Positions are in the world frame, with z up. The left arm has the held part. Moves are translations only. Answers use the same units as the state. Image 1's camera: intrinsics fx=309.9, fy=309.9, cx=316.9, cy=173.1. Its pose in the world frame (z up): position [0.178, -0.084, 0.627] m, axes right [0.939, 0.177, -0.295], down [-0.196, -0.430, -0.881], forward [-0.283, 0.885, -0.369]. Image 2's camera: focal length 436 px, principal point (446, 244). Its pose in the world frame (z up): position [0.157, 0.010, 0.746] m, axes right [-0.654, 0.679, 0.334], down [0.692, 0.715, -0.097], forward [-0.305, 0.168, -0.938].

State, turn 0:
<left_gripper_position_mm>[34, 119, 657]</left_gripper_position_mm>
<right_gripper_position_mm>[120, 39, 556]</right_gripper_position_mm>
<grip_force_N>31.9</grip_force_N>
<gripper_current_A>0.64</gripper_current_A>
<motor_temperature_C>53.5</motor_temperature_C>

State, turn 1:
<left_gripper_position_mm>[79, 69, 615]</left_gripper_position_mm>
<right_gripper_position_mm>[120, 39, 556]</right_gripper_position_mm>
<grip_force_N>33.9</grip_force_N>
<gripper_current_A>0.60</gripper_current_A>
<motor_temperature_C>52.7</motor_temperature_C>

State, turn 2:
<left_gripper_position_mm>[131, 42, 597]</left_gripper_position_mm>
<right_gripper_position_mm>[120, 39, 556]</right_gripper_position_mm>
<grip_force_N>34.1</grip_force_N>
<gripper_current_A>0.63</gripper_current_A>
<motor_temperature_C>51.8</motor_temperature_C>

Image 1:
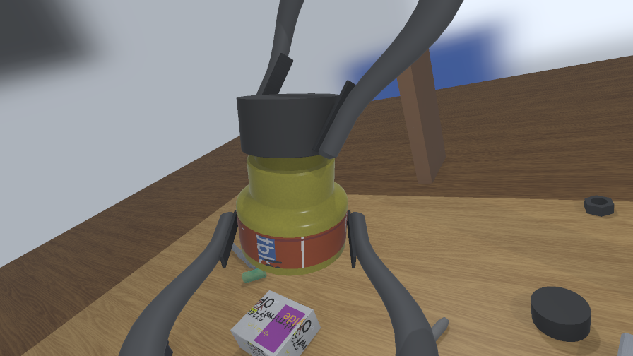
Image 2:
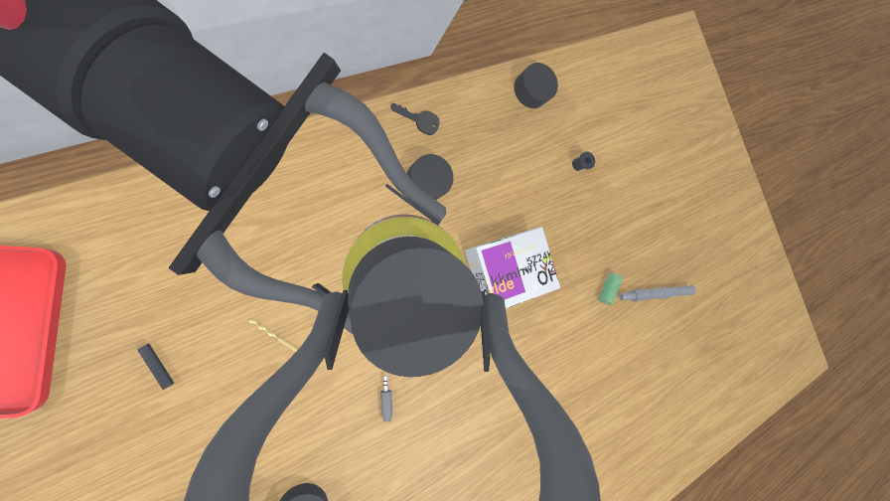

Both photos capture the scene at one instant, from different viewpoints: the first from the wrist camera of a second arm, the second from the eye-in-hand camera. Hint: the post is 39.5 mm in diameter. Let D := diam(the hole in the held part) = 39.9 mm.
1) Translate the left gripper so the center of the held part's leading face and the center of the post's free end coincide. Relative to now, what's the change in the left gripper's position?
[-1, 0, -4]

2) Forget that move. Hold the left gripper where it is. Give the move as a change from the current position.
[0, 0, 0]
